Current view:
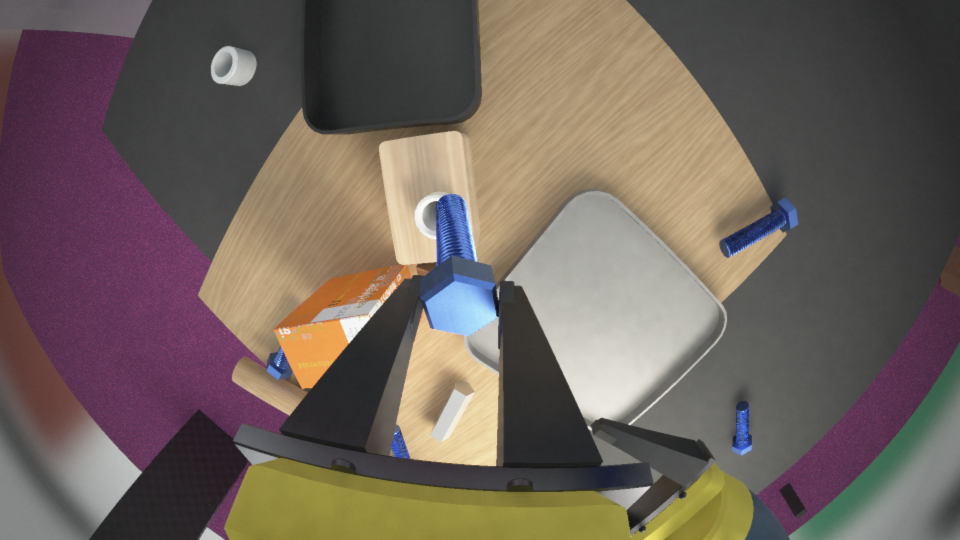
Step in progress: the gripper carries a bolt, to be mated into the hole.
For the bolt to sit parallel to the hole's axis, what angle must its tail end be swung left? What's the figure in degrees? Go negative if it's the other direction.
10

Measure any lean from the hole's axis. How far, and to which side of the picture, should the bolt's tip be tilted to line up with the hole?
10° to the right

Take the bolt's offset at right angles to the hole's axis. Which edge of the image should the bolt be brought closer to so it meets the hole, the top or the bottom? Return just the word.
bottom

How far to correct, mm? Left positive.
9.3 mm

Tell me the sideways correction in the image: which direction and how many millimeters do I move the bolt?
Left, 9.3 mm

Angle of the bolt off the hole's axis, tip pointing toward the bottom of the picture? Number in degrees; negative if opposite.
-16

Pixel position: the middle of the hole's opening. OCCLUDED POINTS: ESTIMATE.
(436, 217)

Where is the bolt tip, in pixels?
(451, 207)

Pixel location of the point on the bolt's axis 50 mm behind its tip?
(456, 262)

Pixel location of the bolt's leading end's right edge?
(465, 206)

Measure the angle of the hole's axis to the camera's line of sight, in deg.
15°

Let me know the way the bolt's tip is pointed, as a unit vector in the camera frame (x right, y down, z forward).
[-0.11, -0.58, 0.80]

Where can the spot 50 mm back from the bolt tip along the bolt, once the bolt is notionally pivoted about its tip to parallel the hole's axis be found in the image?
(433, 229)

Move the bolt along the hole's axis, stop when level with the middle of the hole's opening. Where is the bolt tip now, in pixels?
(453, 204)
